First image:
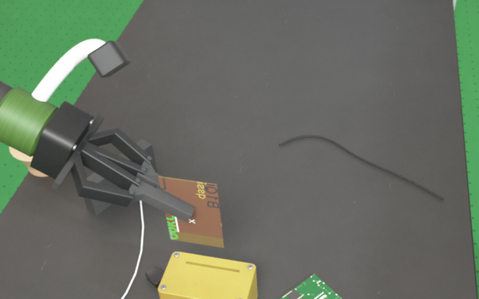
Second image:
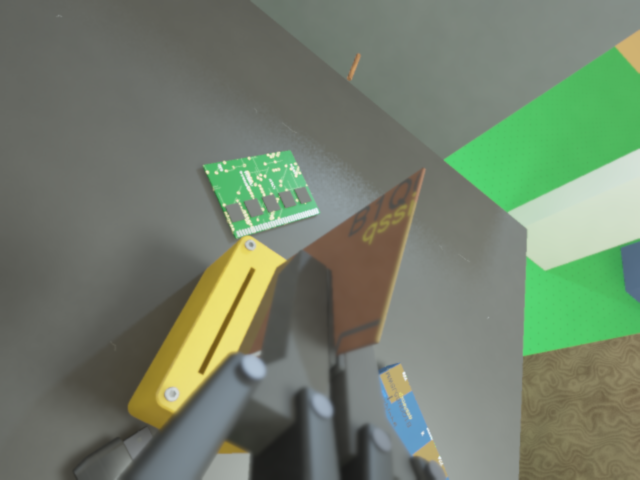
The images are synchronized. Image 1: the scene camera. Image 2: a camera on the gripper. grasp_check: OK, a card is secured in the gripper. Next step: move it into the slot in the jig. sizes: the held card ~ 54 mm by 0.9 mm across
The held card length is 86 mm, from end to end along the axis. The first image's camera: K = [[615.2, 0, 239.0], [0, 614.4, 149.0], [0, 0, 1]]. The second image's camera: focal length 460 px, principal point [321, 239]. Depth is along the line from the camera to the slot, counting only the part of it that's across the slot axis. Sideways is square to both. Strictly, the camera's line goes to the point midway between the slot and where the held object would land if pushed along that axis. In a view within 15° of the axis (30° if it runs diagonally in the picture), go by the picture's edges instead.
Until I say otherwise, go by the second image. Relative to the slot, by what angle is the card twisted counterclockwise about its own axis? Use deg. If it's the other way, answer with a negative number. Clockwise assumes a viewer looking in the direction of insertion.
0.0
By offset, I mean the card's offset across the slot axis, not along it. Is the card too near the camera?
Yes
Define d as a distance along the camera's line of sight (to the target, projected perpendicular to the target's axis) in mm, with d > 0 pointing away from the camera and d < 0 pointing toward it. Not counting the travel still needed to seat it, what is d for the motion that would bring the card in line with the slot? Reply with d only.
10.2
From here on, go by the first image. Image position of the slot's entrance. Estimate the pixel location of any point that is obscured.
[212, 266]
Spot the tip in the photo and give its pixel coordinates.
[197, 243]
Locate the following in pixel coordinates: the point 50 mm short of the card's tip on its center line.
[191, 208]
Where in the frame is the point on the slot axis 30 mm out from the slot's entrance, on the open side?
[209, 247]
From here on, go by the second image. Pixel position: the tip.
[250, 323]
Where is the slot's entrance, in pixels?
[229, 316]
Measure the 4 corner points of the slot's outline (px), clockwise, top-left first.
[251, 266], [256, 269], [203, 375], [197, 372]
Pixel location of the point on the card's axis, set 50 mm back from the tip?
[322, 285]
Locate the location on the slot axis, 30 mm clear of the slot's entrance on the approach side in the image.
[258, 299]
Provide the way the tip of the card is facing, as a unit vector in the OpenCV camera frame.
[-0.54, 0.36, 0.76]
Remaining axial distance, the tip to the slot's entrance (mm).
33.8 mm
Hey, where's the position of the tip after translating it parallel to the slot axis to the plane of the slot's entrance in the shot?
[217, 341]
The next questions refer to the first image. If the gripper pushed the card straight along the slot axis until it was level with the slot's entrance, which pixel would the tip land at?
[200, 265]
